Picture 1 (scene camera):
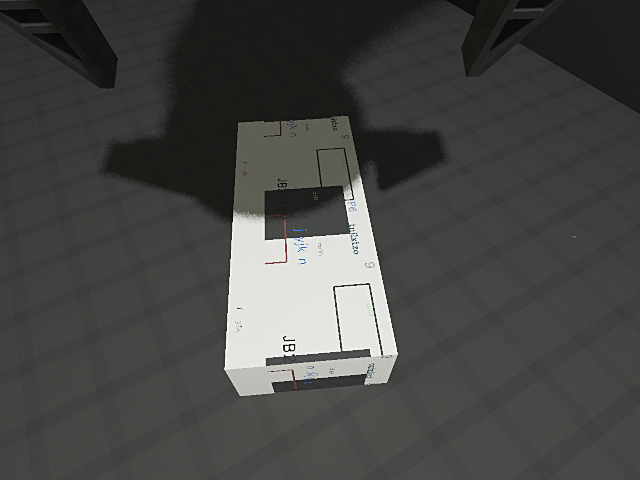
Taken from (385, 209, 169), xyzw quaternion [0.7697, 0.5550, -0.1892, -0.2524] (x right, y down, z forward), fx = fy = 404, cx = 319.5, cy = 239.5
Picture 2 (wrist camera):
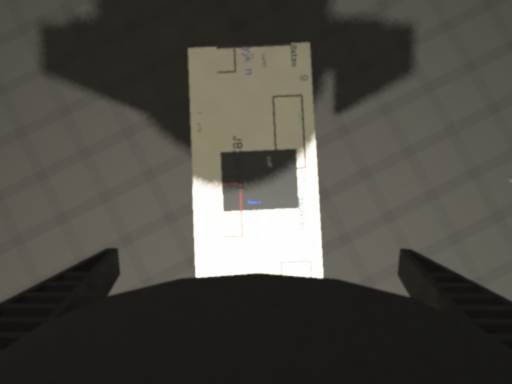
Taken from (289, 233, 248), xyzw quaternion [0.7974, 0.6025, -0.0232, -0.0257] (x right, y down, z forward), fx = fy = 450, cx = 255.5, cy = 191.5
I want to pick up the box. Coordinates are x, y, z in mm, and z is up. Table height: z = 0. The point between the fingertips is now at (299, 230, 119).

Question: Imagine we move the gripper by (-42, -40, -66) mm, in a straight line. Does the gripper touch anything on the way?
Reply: No.

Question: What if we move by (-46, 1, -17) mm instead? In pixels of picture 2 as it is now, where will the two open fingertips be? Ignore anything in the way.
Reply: (102, 121) and (344, 122)

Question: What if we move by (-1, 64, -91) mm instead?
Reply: (301, 207) and (464, 207)
